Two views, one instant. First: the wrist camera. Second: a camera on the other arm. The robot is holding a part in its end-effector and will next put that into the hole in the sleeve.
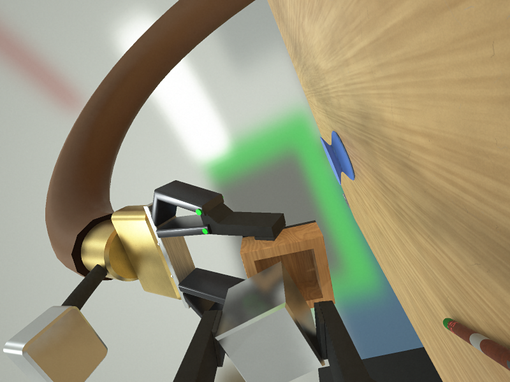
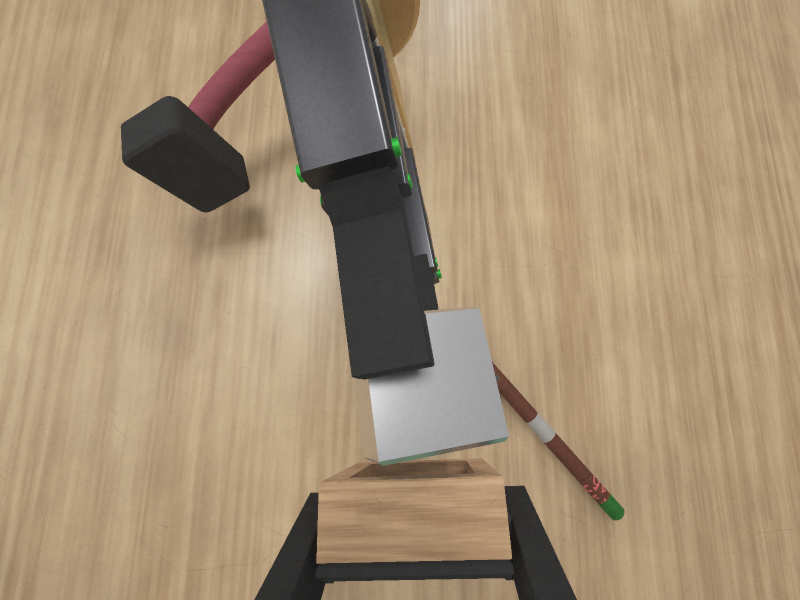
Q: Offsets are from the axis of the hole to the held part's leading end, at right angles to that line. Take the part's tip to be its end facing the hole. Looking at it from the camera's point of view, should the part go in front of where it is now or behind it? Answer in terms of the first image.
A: front
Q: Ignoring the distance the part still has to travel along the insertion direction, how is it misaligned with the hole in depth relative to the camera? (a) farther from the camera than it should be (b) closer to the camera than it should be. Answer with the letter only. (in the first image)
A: a
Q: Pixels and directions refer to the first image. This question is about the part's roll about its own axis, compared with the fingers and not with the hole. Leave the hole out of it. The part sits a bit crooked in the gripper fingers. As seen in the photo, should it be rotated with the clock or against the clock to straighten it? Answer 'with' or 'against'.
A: with
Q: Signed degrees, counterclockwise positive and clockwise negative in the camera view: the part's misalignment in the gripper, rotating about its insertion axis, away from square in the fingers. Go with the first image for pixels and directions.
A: 24°
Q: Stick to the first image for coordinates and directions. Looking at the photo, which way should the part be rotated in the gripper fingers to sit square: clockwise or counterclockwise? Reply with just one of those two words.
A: clockwise
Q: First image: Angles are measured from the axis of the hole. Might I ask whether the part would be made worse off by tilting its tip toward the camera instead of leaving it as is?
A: No
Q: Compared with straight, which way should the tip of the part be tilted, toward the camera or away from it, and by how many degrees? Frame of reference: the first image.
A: Toward the camera, 7°
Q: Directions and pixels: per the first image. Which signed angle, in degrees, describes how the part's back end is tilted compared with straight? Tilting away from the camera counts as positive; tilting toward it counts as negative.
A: -7°
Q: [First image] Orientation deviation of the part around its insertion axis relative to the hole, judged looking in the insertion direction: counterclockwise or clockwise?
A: counterclockwise
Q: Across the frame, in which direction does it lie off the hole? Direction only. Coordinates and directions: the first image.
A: left
